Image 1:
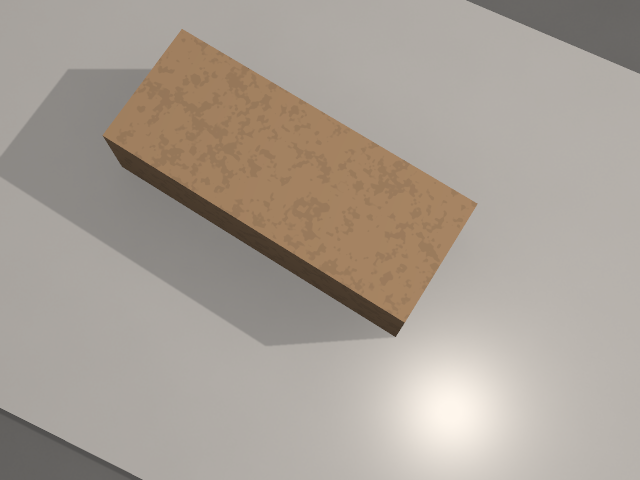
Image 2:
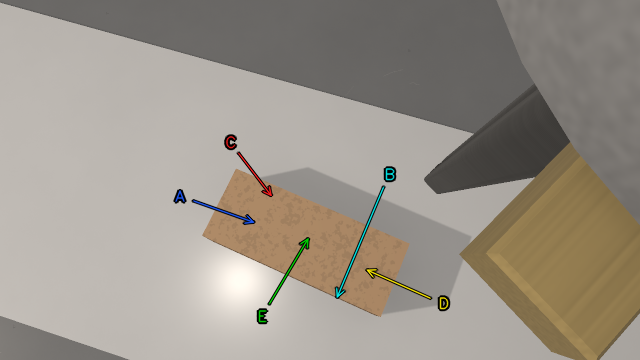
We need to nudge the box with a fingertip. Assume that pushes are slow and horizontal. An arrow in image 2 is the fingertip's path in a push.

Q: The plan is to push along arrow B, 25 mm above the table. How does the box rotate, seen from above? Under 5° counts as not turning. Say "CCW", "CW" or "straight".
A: CW
